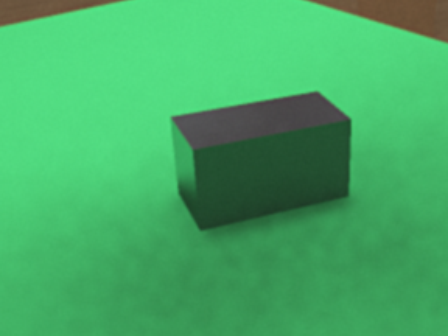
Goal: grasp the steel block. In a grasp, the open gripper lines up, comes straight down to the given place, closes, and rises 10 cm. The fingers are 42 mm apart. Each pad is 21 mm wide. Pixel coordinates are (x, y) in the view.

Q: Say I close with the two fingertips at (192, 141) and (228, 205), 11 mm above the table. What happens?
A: It's held firmly, and lifts cleanly.
